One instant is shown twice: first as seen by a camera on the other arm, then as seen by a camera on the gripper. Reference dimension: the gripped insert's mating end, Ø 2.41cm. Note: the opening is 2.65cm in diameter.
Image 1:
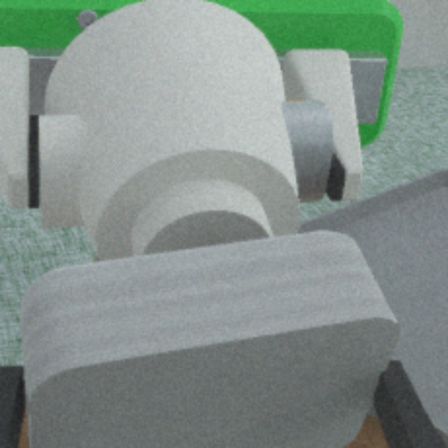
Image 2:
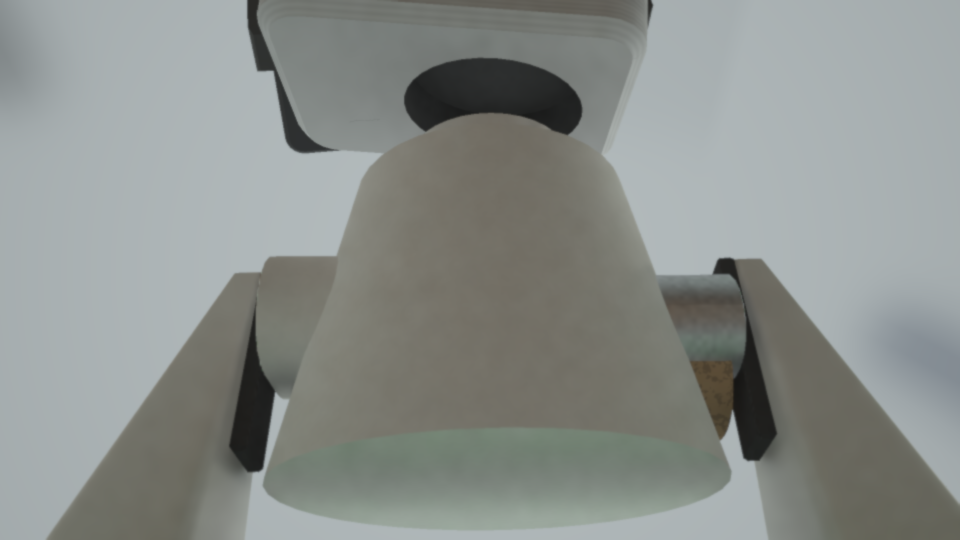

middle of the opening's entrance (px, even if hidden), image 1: (222, 308)
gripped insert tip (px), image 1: (207, 262)
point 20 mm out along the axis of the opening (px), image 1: (190, 210)
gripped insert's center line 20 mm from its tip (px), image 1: (186, 184)
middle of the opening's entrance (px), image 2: (492, 110)
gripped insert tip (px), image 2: (488, 163)
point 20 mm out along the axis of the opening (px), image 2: (482, 234)
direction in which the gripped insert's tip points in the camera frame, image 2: [-0.01, -0.89, 0.46]
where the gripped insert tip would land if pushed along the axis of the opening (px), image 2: (492, 109)
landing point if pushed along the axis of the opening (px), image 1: (222, 309)

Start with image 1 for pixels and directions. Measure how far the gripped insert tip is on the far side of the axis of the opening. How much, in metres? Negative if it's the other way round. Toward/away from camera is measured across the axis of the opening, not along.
0.0002

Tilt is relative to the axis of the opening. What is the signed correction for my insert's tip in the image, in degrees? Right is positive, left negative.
2°

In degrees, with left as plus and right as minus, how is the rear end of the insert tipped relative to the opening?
-2°

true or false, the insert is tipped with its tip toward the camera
true

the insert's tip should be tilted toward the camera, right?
no
